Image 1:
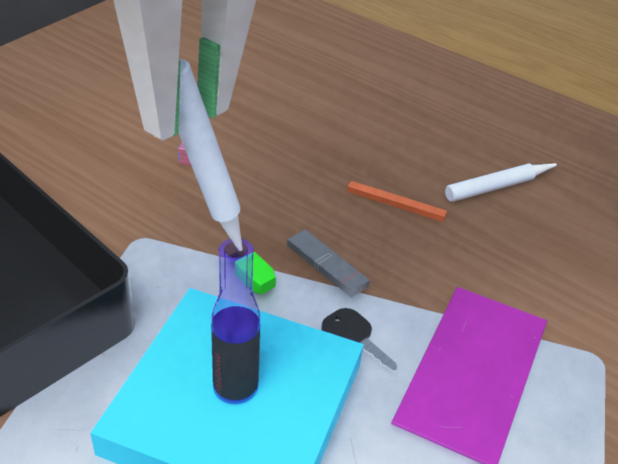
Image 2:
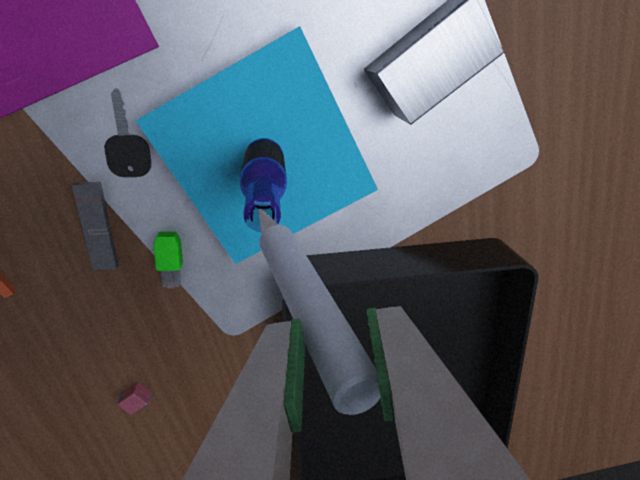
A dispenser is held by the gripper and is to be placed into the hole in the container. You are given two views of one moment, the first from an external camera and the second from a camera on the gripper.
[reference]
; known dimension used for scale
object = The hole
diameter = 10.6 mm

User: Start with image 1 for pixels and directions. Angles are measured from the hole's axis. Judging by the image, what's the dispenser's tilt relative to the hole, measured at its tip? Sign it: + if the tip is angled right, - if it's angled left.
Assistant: 15°

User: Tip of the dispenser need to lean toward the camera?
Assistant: Yes

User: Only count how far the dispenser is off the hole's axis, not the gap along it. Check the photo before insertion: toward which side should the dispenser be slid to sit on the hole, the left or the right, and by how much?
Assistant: The left, 2 mm

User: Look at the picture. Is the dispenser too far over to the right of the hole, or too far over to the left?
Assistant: right

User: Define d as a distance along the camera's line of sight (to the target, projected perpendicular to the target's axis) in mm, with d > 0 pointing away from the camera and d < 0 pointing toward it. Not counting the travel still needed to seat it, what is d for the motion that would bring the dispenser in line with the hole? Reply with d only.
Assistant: 2

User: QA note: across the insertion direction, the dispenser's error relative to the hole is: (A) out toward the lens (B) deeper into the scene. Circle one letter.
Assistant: A

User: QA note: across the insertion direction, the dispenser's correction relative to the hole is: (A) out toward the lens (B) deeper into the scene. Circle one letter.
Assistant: B
